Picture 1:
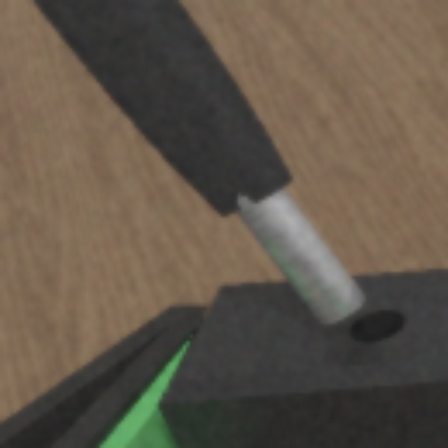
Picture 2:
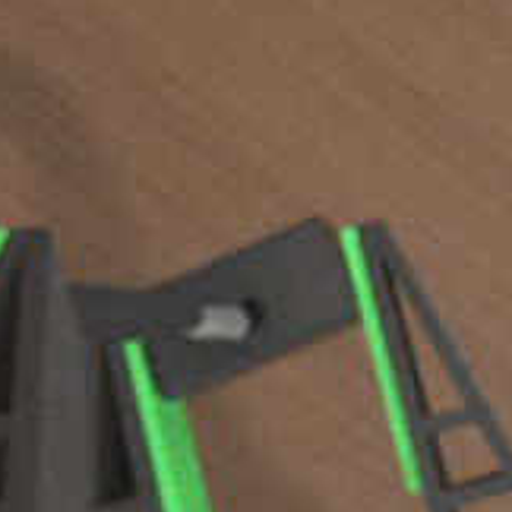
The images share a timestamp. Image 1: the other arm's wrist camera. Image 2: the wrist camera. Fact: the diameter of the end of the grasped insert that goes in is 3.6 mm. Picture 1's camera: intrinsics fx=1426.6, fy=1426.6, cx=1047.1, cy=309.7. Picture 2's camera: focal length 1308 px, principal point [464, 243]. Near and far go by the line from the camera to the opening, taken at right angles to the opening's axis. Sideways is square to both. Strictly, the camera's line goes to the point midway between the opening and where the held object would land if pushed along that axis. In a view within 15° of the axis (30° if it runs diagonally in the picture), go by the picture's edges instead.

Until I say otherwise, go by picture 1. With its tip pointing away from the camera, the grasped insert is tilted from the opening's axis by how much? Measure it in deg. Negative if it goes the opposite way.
-19
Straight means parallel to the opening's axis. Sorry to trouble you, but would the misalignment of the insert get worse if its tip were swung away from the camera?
No
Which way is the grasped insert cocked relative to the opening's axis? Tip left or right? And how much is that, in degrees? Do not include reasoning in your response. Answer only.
15° right
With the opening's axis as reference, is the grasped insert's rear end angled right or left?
Left
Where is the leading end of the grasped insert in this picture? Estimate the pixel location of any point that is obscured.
[344, 311]
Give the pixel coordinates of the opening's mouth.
[377, 326]
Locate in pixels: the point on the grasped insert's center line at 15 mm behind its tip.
[214, 141]
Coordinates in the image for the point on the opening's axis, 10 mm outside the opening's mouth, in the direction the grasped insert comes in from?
[338, 218]
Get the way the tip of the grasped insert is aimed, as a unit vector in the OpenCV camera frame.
[0.38, 0.80, 0.46]
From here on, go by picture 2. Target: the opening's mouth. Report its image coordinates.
[250, 313]
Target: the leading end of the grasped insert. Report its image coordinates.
[236, 323]
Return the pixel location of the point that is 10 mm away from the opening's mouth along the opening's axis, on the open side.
[234, 311]
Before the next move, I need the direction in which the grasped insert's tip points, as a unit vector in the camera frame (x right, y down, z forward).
[0.43, 0.09, 0.90]
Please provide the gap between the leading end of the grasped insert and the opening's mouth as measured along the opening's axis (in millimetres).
2
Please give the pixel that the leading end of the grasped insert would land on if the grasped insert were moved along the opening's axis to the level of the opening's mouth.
[239, 323]
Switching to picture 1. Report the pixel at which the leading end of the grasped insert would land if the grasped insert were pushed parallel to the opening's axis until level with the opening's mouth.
[352, 332]
